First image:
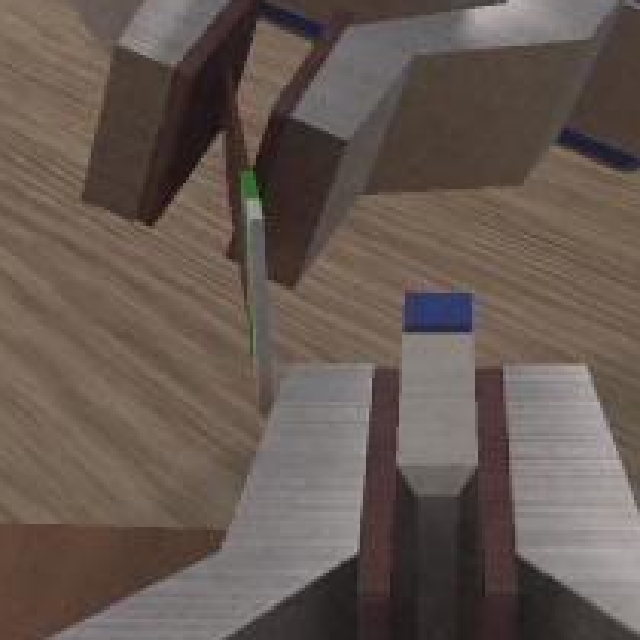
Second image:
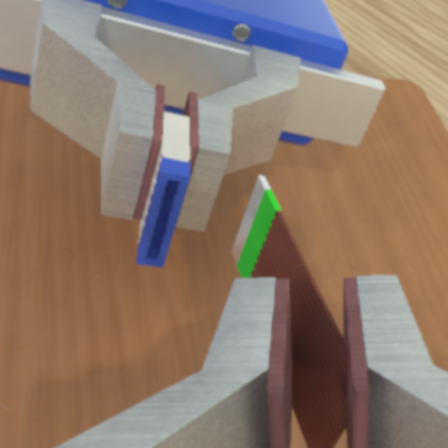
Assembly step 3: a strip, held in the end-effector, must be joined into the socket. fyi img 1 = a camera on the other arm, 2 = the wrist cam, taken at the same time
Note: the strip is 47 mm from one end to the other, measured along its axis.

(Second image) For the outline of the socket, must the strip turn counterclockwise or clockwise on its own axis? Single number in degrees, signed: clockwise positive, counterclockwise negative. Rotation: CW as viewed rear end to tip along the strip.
0
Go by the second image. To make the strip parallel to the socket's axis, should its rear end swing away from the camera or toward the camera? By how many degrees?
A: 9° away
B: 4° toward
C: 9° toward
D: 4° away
B
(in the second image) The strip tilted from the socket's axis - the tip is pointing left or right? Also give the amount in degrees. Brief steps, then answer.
Tip at (247, 215)
30 mm back along its center line: (300, 337)
If it were straight, that would be at (263, 335)
The difference has a component of 37.9 px right
At about 6.33 px/mm, that's 37.9 / 6.33 = 6.0 mm
Its rear end leans asin(6.0 / 30) = 12° that way, so its tip points left
Final answer: left, 12°
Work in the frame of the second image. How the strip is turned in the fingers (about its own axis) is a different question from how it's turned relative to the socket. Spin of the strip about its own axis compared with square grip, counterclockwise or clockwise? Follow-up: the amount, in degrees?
clockwise, 22°
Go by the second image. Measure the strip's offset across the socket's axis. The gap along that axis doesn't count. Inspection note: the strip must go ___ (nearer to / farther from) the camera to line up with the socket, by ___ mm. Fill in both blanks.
Farther from, 2.7 mm
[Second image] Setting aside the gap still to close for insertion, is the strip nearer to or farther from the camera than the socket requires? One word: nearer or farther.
nearer
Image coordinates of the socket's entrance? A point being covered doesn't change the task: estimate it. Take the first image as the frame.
(437, 411)
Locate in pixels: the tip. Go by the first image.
(261, 321)
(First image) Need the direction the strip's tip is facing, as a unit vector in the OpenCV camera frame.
[0.20, 0.41, -0.89]
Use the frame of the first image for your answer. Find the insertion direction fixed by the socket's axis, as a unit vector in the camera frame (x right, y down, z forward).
[-0.01, 0.43, -0.90]
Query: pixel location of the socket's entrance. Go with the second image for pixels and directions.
(162, 222)
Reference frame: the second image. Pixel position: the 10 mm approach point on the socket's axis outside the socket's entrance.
(160, 257)
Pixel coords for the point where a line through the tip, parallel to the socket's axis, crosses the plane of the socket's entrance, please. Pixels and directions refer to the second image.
(246, 206)
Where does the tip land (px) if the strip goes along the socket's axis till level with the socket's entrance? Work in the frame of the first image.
(257, 338)
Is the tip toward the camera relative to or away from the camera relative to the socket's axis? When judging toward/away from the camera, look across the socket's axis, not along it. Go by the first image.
toward
